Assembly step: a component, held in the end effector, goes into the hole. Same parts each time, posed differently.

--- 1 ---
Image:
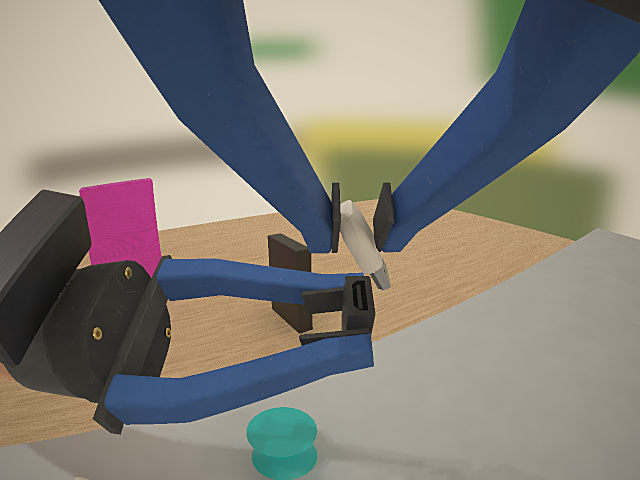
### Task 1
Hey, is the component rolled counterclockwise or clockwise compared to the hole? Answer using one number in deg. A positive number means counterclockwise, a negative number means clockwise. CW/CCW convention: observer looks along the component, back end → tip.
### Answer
1
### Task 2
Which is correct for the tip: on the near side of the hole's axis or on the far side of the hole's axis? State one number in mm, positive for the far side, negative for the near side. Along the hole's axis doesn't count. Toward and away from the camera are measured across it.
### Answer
4.8
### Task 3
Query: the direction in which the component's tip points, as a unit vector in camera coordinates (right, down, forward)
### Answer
[0.50, 0.78, 0.38]

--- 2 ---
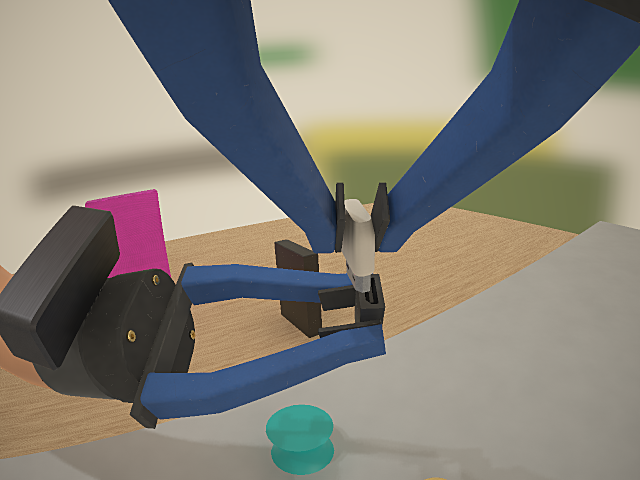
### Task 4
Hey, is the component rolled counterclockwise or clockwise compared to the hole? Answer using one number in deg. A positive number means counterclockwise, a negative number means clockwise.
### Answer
15
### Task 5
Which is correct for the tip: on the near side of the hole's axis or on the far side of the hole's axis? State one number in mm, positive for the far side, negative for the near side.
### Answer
-6.4
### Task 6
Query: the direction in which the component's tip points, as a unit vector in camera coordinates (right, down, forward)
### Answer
[0.07, 0.81, 0.58]

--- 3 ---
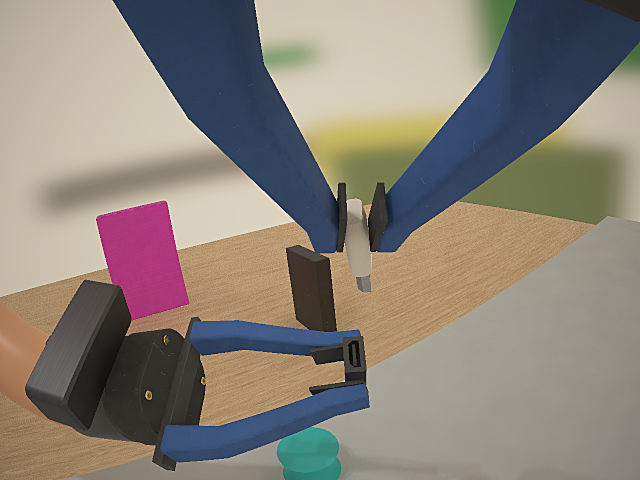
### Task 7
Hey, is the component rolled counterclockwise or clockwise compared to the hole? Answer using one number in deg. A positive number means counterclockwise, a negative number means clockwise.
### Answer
-4
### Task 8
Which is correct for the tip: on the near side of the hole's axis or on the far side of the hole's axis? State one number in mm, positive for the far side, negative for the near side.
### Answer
2.9
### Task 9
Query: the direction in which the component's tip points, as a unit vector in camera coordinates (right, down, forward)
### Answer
[0.20, 0.79, 0.59]

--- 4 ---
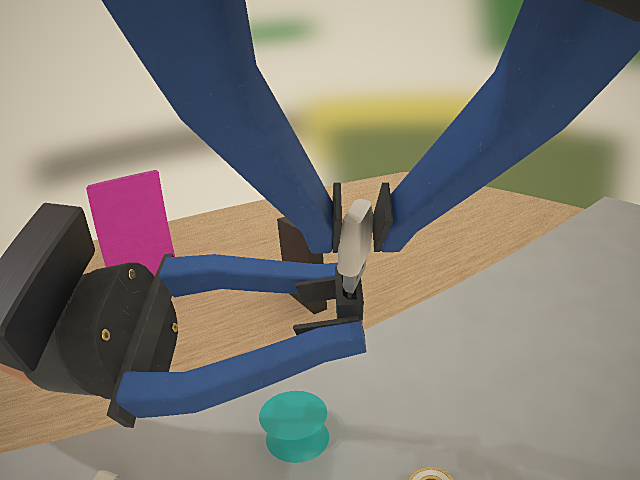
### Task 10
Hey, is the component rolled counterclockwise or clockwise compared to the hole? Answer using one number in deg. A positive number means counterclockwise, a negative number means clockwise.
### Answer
-23
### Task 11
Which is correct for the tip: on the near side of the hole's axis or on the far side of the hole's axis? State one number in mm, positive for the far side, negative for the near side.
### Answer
0.6
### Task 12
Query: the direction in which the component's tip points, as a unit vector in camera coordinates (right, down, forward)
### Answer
[0.01, 0.79, 0.61]

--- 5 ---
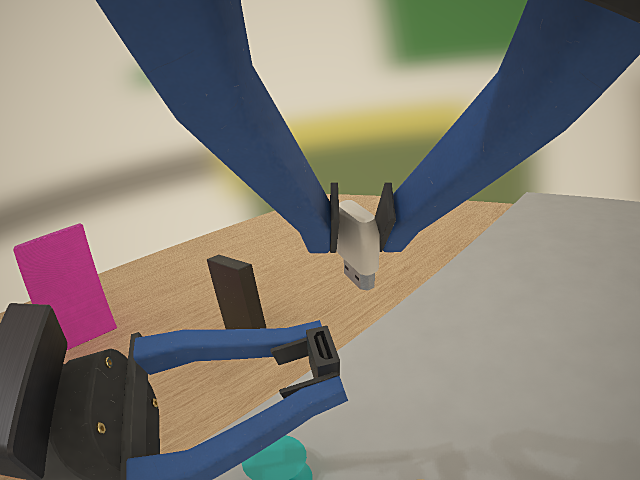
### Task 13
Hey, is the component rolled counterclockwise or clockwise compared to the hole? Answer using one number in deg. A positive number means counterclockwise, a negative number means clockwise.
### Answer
16
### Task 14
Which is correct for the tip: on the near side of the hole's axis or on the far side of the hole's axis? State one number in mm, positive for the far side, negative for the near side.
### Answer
8.0
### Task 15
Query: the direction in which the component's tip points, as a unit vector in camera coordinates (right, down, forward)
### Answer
[0.08, 0.80, 0.60]

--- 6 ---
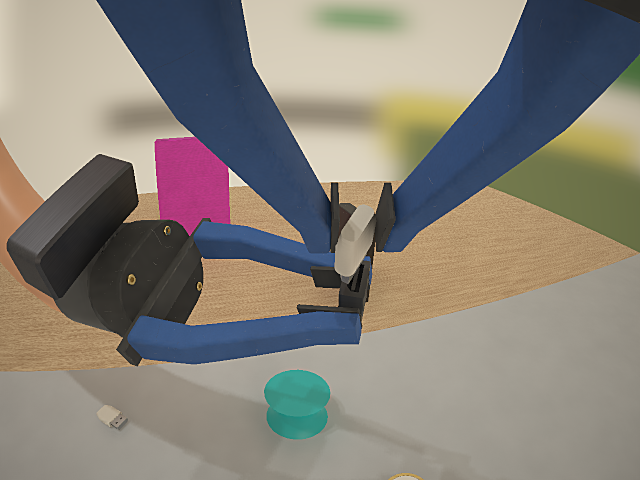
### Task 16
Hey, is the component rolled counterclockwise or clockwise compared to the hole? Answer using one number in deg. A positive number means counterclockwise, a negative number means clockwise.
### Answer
-18
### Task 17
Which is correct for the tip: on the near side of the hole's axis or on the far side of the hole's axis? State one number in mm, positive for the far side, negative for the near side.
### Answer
0.3
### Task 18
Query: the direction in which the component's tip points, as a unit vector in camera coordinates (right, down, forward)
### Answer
[0.01, 0.53, 0.85]
